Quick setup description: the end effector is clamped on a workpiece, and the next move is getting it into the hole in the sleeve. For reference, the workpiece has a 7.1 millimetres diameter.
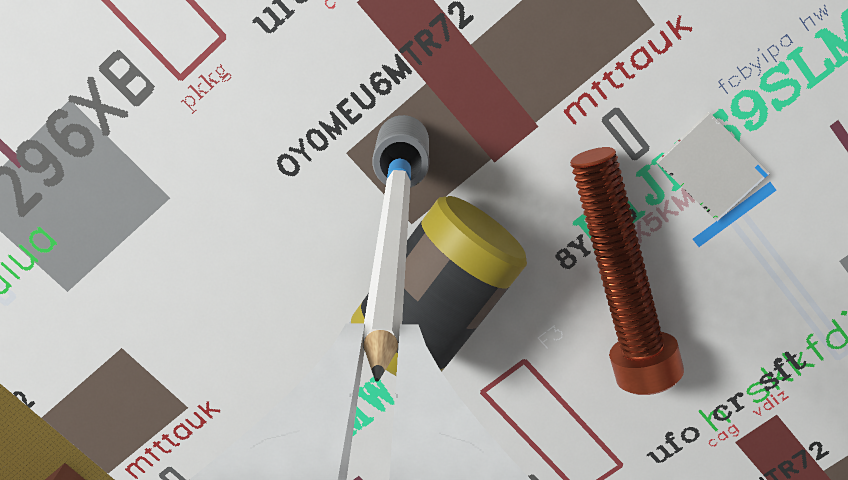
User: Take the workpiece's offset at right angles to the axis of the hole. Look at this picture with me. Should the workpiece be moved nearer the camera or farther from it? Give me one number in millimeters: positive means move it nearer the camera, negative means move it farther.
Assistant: +2.0 mm
